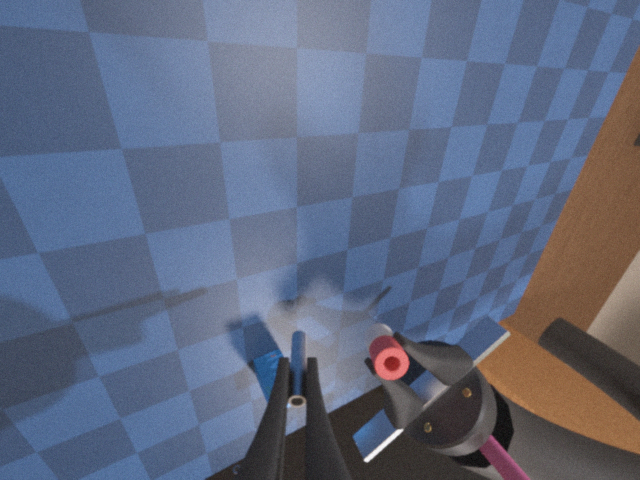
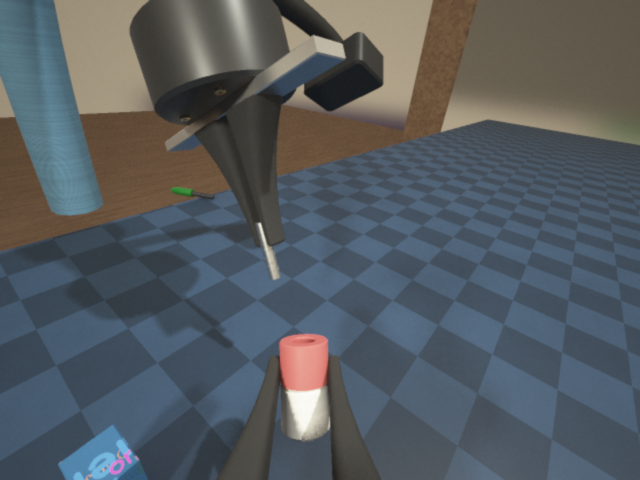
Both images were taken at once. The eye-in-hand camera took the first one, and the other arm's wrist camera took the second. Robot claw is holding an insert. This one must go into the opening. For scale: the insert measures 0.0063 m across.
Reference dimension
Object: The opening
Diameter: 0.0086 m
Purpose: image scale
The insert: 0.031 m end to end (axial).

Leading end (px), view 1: [299, 336]
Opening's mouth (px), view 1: [391, 364]
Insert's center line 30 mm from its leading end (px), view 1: [297, 398]
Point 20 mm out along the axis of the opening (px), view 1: [403, 388]
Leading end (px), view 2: [275, 277]
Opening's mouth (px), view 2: [303, 339]
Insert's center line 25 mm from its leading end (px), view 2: [263, 233]
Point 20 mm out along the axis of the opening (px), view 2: [302, 286]
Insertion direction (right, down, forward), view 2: [0.03, 1.00, -0.06]
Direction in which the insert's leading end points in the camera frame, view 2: [0.22, 0.96, 0.18]
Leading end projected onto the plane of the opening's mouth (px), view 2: [276, 315]
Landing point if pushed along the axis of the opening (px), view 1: [300, 317]

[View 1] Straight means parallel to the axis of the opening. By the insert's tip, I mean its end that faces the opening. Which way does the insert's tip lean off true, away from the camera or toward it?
Toward

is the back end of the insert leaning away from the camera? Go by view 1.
yes

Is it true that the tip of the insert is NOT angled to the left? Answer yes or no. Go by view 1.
yes

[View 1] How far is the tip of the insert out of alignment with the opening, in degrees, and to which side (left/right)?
4 degrees, right

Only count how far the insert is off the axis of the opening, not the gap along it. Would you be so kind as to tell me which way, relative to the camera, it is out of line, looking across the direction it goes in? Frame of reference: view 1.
Toward the camera

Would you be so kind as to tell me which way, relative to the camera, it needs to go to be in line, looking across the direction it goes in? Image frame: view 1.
Away from the camera

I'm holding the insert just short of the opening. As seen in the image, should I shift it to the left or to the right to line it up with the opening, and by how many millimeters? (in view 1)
To the right, 39.1 mm

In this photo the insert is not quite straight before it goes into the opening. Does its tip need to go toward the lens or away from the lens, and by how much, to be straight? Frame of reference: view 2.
Toward the lens, 12°

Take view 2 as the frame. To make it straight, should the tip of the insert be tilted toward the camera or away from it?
The tip should be tilted 12° toward the camera.
